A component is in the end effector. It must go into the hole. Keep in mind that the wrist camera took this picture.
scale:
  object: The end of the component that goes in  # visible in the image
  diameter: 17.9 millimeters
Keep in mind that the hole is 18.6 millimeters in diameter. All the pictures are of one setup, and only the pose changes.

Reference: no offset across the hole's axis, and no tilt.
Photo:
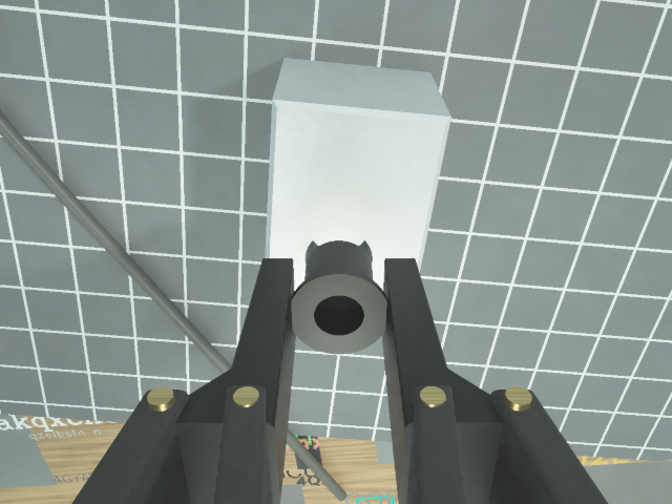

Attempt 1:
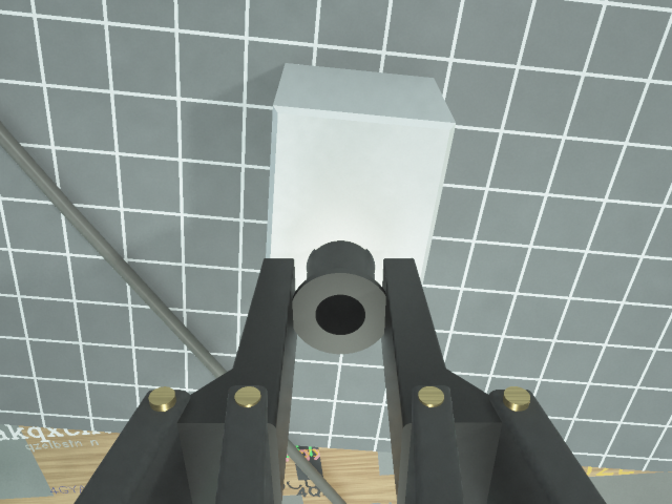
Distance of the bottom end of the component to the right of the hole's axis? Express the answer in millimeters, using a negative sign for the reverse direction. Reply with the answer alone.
0.0
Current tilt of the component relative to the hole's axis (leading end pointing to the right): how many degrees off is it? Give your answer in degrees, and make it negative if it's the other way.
0
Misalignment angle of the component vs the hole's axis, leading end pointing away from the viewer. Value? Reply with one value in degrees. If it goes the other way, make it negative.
0
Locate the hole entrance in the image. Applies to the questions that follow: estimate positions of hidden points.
(340, 268)
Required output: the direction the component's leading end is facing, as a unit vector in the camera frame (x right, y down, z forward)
[0.01, -0.51, 0.86]

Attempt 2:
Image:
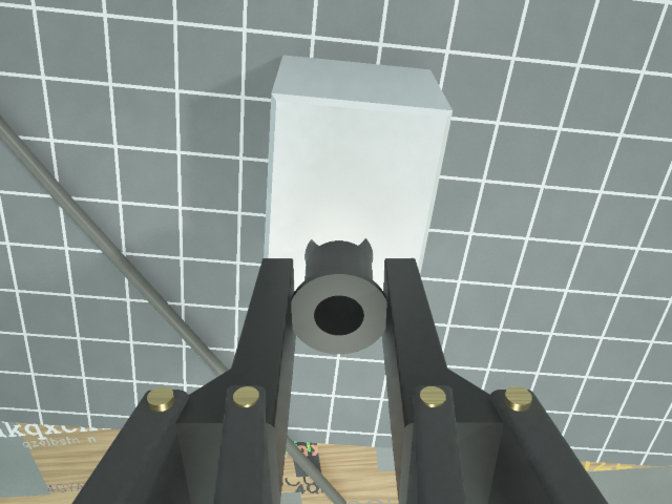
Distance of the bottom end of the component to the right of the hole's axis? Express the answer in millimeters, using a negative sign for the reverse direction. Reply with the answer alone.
-0.1
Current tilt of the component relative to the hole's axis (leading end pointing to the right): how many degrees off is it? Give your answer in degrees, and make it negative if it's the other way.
0
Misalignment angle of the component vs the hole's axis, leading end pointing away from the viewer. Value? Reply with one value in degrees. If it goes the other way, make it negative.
-1
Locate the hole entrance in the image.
(338, 257)
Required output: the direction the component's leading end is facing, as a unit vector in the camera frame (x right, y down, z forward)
[0.00, -0.52, 0.86]

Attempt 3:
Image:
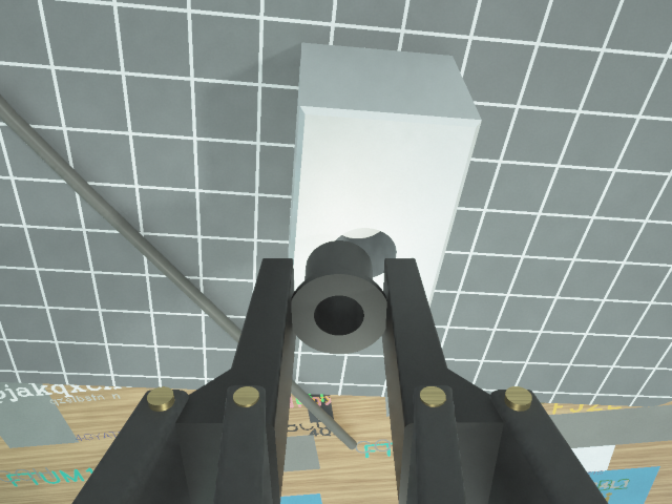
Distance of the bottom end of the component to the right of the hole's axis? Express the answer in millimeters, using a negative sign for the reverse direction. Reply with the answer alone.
-6.9
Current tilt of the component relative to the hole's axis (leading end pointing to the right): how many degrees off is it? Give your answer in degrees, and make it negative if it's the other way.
1
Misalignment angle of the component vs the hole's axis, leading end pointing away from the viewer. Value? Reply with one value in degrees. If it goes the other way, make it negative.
8
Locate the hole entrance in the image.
(363, 254)
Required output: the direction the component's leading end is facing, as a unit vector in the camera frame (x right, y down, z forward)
[0.00, -0.52, 0.86]

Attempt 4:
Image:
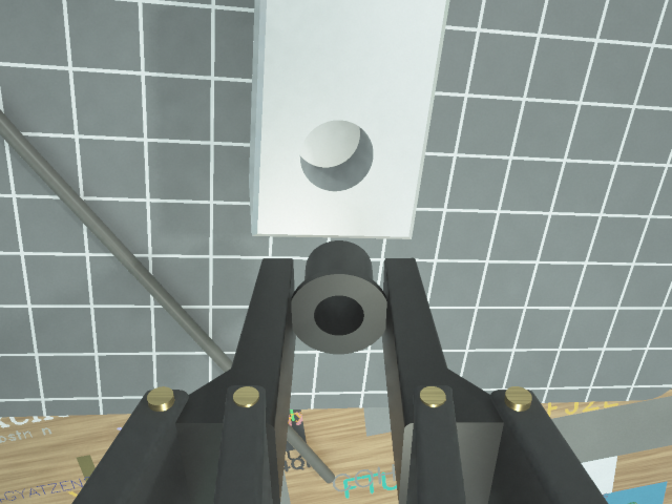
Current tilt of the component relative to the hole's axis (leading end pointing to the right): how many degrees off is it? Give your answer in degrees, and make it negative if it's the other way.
10
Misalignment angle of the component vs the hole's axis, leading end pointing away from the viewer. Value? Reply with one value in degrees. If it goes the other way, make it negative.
-2
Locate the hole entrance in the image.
(337, 156)
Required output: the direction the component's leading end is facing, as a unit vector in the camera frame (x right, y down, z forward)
[0.00, -0.52, 0.86]

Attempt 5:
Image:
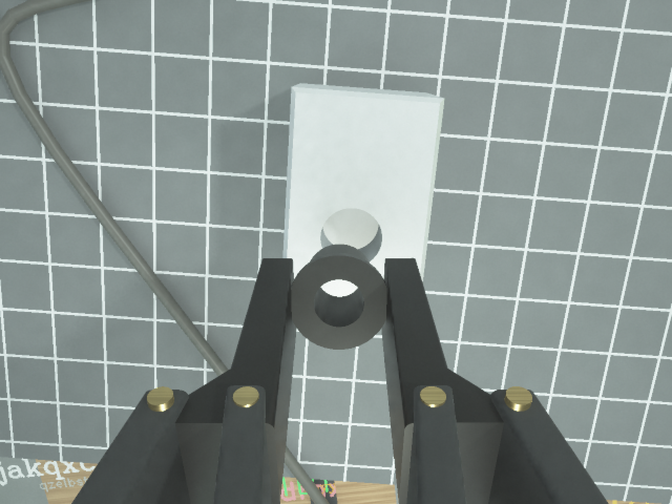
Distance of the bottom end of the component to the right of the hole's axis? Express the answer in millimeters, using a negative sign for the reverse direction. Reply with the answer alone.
-3.6
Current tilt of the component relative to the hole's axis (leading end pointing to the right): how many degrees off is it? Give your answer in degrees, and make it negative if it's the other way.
0
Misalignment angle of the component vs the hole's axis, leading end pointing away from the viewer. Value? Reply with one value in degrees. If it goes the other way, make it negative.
0
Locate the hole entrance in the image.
(351, 238)
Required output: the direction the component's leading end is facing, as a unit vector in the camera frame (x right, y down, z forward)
[0.01, -0.28, 0.96]

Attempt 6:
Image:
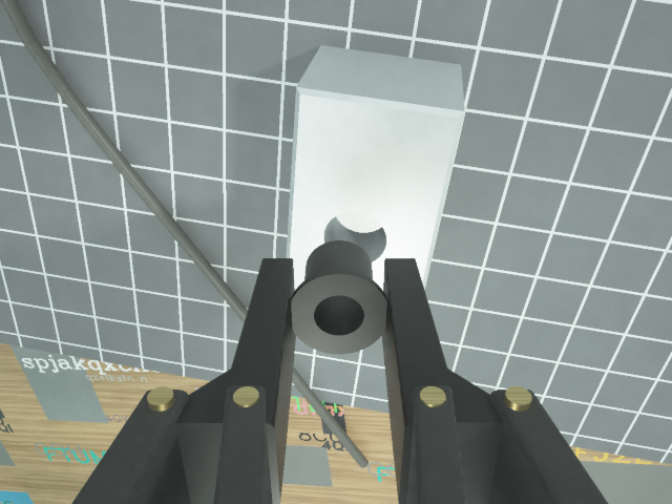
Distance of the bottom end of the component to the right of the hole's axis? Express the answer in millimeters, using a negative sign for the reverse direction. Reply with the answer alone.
-2.5
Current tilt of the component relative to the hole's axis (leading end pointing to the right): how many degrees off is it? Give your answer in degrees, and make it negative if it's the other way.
-8
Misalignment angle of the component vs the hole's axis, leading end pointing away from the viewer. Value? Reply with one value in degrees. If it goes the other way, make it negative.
4
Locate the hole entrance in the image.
(355, 239)
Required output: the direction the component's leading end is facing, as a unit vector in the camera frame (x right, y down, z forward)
[0.00, -0.52, 0.86]

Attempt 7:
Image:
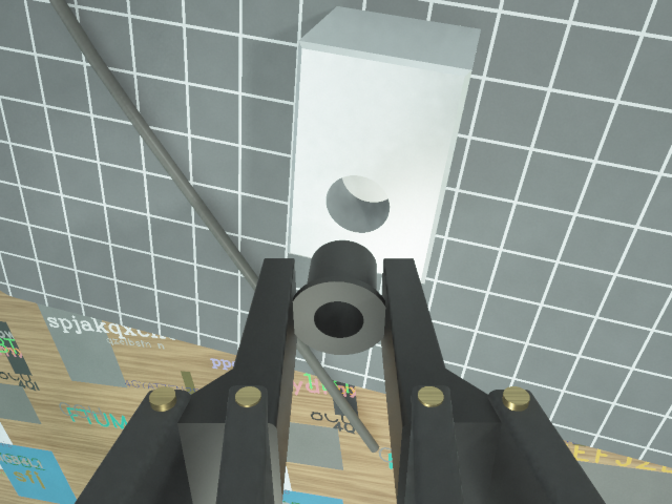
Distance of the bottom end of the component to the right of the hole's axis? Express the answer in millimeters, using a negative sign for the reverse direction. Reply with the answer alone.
3.4
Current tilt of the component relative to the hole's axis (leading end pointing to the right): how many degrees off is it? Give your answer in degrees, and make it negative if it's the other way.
-11
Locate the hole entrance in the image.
(357, 204)
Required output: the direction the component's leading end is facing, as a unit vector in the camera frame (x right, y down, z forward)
[0.07, -0.60, 0.80]
